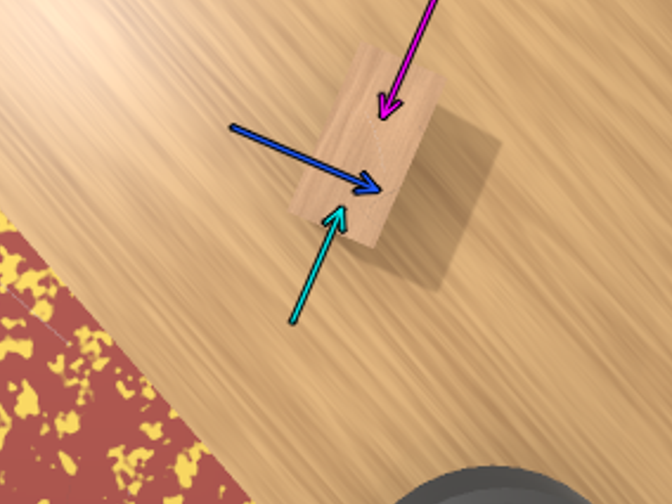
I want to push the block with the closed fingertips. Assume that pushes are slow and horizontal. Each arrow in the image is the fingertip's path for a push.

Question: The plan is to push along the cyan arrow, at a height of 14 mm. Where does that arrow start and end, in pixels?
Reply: From (292, 321) to (341, 209)

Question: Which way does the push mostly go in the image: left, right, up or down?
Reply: up

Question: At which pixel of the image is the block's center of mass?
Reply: (366, 151)

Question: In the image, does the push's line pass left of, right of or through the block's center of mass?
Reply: Through it

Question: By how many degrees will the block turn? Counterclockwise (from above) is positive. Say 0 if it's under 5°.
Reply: 0
